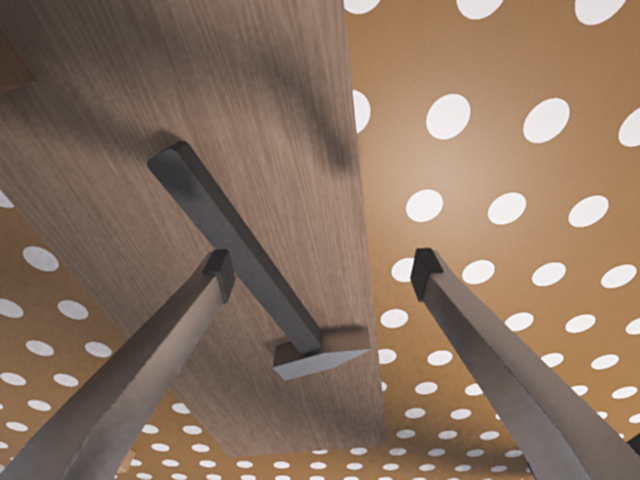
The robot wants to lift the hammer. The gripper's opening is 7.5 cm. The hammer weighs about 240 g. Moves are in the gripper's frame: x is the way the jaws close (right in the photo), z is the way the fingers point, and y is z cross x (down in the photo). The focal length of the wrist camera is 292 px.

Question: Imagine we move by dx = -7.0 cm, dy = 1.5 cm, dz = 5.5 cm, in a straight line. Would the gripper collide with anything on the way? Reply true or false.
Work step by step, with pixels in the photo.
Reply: Path of the gripper's tip: (322, 264) to (206, 227)
Height above the table: 6.1 cm to 0.6 cm
Nothing is in the way.
Answer: false
